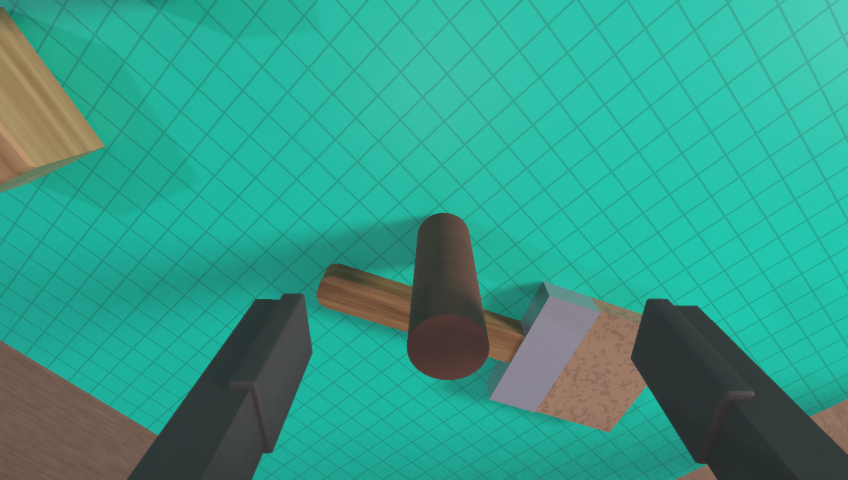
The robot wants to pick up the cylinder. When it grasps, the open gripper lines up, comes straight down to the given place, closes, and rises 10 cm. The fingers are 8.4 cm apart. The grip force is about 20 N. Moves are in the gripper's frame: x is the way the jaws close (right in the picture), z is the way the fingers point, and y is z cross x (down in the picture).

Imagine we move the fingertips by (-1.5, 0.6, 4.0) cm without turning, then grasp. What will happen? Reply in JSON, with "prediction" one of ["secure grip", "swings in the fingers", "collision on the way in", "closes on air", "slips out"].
{"prediction": "secure grip"}

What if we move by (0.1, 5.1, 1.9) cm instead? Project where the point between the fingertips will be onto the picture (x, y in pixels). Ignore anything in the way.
(464, 411)

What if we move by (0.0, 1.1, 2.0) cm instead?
(464, 317)

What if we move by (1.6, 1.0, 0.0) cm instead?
(530, 356)

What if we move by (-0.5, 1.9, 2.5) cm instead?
(446, 325)

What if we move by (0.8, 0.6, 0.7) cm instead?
(496, 328)

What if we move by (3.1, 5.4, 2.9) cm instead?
(541, 396)

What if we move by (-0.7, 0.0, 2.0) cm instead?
(442, 285)
